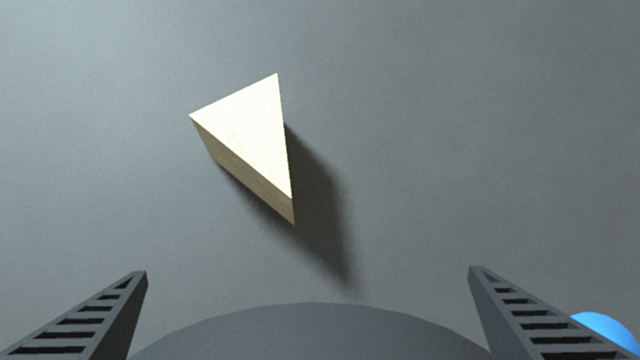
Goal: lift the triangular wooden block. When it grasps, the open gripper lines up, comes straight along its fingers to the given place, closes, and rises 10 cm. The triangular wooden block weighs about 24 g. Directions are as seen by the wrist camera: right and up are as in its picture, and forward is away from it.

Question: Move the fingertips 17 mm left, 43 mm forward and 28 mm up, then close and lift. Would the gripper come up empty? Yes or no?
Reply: Yes

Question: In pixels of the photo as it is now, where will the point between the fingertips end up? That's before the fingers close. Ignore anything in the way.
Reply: [266, 176]

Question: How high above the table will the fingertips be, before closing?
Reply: 46 mm
